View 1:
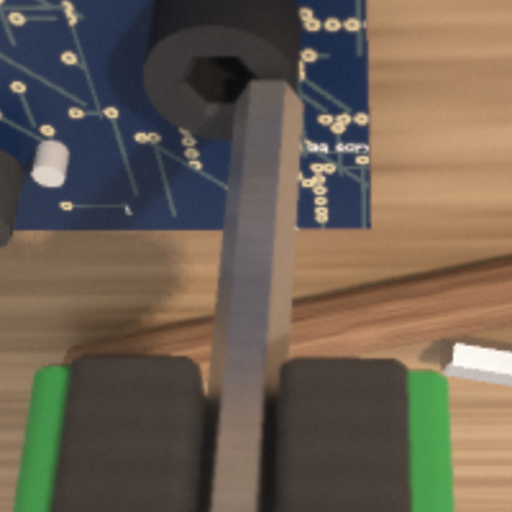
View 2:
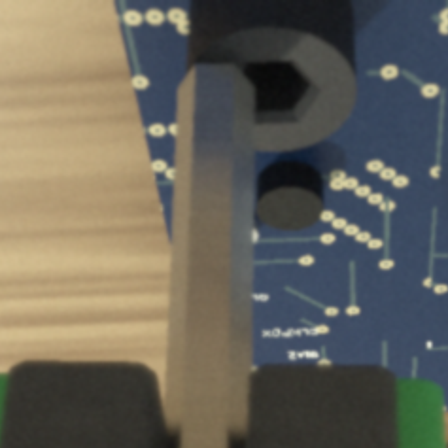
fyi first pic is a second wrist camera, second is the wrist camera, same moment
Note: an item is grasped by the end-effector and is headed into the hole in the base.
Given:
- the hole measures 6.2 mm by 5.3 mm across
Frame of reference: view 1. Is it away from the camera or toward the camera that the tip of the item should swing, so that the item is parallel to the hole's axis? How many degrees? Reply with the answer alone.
2° toward

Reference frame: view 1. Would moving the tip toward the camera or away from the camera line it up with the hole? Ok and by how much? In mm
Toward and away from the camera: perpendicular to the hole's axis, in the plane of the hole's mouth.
0.6 mm toward

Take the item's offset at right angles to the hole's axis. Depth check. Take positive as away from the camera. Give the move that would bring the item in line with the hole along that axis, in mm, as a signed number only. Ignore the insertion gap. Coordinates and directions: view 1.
-0.6

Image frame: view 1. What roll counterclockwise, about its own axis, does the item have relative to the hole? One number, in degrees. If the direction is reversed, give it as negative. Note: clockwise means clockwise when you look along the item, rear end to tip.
-3

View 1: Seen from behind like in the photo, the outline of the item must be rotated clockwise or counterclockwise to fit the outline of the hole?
counterclockwise

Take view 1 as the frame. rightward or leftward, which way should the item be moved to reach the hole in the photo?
leftward

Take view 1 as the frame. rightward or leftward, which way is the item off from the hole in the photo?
rightward
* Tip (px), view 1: [269, 100]
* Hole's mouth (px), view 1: [220, 86]
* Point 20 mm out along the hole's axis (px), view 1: [200, 281]
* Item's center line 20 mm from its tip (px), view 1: [254, 289]
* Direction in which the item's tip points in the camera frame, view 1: [0.03, -0.87, 0.49]
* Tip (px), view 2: [216, 84]
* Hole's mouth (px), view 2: [271, 93]
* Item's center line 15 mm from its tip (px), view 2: [212, 249]
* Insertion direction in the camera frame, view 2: [-0.01, -0.88, 0.47]
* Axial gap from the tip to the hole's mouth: 0.2 mm
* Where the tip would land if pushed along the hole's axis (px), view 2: [216, 82]
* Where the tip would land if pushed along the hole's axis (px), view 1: [269, 98]

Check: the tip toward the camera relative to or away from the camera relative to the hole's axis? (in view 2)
Toward

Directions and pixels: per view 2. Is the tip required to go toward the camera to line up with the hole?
No

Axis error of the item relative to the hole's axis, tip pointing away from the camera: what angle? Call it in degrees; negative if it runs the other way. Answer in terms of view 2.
-2

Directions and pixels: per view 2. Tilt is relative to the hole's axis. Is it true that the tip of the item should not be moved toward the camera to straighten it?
Yes
